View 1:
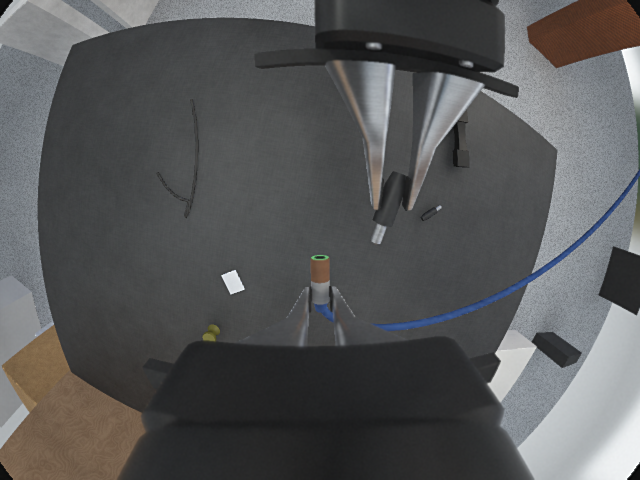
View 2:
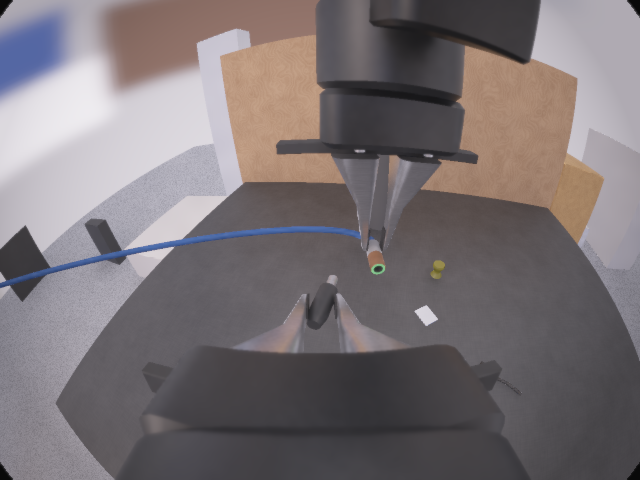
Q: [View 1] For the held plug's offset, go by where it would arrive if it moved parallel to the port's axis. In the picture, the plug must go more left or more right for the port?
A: More left
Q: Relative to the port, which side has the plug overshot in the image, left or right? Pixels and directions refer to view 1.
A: Right
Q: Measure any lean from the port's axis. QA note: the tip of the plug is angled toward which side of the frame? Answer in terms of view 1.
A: Left
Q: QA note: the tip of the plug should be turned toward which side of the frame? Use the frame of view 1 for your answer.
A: Right
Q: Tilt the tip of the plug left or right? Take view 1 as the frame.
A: Right
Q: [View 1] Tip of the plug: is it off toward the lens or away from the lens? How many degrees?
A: Away from the lens, 4°
